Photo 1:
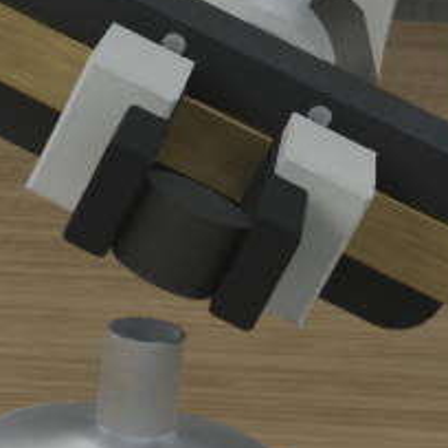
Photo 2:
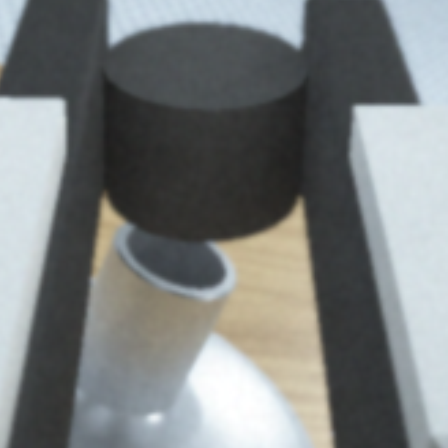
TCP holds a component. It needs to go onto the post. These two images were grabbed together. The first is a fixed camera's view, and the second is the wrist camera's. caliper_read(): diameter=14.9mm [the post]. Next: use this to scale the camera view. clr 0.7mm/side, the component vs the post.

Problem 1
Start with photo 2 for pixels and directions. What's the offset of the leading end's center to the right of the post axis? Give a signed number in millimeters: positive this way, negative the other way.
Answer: -0.4
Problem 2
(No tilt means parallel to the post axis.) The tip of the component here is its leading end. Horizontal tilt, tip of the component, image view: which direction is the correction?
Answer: Left
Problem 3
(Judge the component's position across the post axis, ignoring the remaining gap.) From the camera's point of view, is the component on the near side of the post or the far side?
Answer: The near side.
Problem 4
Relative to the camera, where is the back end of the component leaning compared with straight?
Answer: Toward the camera
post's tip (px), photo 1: [146, 329]
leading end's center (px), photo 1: [160, 271]
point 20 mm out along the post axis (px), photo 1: [158, 226]
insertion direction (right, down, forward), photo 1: [-0.06, 0.93, 0.37]
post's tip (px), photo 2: [176, 256]
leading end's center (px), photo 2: [202, 190]
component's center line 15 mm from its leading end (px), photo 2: [205, 65]
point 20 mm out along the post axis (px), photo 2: [243, 109]
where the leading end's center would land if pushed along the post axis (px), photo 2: [167, 268]
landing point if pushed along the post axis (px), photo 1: [154, 325]
